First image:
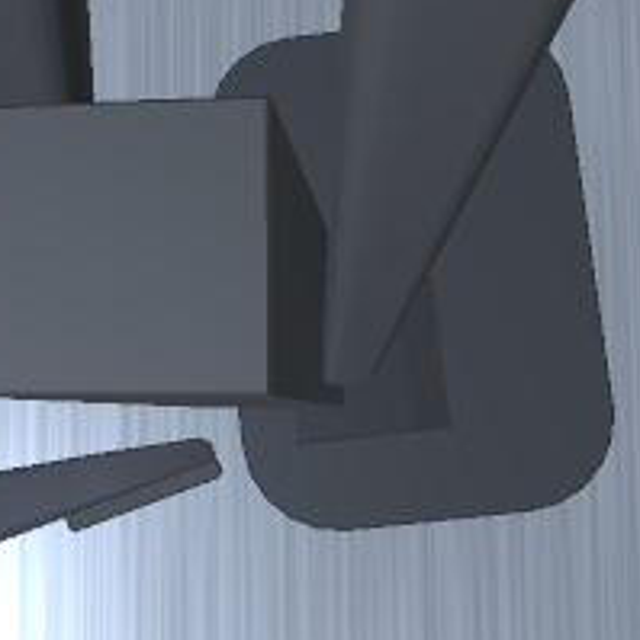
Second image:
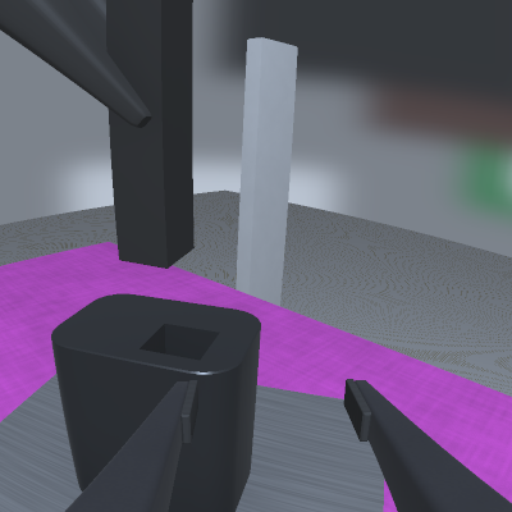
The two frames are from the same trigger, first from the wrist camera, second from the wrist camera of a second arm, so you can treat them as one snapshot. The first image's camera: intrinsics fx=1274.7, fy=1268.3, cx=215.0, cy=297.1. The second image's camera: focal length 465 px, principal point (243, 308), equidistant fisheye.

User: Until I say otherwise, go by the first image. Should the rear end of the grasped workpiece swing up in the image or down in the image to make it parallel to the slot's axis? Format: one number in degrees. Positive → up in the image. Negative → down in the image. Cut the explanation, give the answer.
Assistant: 1
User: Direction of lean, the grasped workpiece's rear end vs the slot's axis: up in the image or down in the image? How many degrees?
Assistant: down, 1°
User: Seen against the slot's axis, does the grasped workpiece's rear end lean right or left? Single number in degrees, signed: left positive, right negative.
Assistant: 6
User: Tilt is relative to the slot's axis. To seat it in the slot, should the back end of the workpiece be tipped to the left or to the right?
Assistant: right
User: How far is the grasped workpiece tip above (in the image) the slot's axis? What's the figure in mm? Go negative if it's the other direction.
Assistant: 0.6
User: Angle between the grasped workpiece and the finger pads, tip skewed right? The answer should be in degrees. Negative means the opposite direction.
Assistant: 8
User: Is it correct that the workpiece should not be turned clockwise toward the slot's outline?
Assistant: Yes
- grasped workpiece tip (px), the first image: (272, 337)
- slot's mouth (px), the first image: (365, 360)
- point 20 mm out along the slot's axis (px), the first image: (378, 349)
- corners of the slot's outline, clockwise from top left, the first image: (280, 293), (431, 276), (451, 427), (298, 444)
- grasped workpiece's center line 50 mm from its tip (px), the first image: (197, 292)
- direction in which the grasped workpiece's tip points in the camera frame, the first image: [0.15, 0.09, 0.98]
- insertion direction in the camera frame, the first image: [0.04, 0.11, 0.99]
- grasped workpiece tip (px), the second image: (157, 254)
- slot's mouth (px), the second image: (180, 340)
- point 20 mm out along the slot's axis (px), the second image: (180, 281)
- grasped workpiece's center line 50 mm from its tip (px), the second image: (150, 66)
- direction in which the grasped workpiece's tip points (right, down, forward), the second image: [-0.02, 0.87, 0.49]
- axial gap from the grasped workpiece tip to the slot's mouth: 31.6 mm
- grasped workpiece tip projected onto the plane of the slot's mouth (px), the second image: (160, 356)
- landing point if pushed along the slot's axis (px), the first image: (271, 355)
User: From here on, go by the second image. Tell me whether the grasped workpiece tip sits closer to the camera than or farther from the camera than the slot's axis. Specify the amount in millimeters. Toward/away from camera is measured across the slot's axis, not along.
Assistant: closer, 10.4 mm
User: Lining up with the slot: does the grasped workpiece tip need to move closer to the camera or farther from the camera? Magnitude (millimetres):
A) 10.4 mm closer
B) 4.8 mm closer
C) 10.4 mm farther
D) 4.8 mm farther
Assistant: C
